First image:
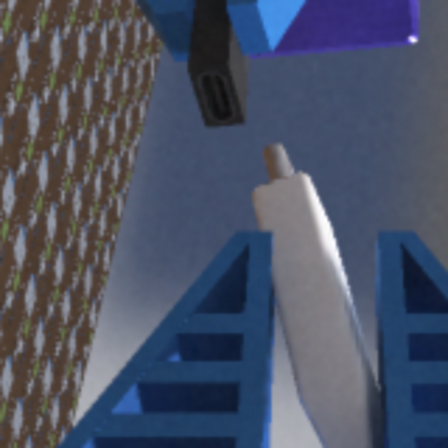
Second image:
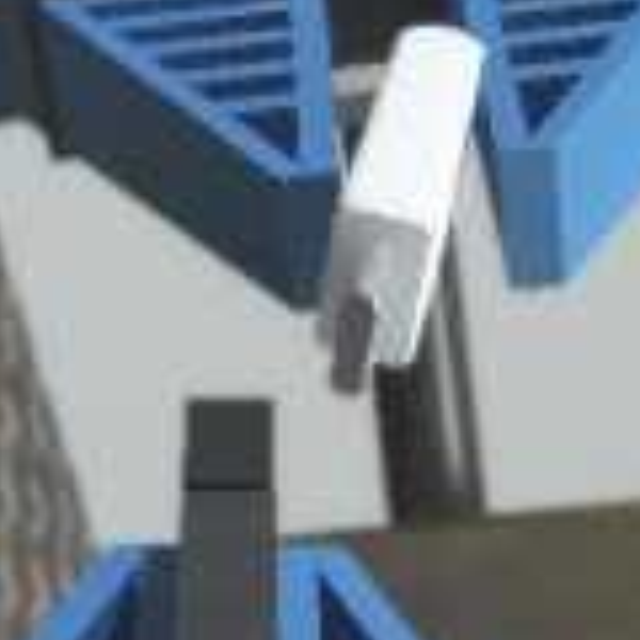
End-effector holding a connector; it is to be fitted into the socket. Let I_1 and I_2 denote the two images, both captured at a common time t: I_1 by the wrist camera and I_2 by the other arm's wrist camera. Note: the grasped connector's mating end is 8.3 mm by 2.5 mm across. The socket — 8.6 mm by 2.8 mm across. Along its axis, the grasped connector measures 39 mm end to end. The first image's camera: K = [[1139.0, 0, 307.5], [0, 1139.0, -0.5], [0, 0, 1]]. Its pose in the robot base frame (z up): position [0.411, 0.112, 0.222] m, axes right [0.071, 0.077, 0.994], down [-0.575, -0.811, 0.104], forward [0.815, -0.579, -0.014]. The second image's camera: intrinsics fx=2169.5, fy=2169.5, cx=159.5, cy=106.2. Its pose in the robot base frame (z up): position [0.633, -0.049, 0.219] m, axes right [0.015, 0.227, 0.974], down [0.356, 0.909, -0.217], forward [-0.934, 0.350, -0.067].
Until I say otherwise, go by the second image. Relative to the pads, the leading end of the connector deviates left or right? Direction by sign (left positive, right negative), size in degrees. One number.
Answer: 13

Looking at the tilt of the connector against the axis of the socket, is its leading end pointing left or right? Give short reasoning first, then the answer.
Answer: Leading end at (354, 347)
30 mm back along its center line: (424, 126)
If it were straight, that would be at (336, 122)
The difference has a component of 86.8 px right
At about 13.36 px/mm, that's 86.8 / 13.36 = 6.5 mm
Its rear end leans asin(6.5 / 30) = 13° that way, so its leading end points left
Answer: left

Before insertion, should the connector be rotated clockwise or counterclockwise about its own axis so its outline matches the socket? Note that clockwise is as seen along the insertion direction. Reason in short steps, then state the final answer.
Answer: Across its leading end, its midline runs from (334, 342) to (373, 351)
Matched to the socket, that would run from (334, 344) to (373, 350)
So it's rolled about 7° counterclockwise
Answer: clockwise

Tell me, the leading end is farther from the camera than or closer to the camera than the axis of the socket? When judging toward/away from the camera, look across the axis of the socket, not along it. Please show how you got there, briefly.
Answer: Leading end at (354, 347), socket at (228, 472)
Gap along the axis ≈ 9.9 mm
Pushed straight in, it lands at (361, 441)
Its miss has a component of 28.1 px closer to the camera
Scale that way ≈ 13.6 px/mm
Offset = 28.1 / 13.6 = 2.1 mm
Answer: closer

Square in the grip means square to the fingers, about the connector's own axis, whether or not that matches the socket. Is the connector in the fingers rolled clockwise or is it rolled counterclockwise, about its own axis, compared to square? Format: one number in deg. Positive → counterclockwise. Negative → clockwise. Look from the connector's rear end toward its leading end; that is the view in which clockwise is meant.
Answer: 15
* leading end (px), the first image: (279, 164)
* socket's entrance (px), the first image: (216, 97)
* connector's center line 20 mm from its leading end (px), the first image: (315, 301)
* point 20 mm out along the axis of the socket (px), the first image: (205, 226)
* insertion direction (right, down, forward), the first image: [0.00, -0.67, 0.75]
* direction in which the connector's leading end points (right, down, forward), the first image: [-0.21, -0.63, 0.75]
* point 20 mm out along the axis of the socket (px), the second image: (231, 291)
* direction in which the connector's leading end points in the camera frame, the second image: [-0.25, 0.46, -0.85]
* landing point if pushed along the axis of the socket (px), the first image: (281, 103)
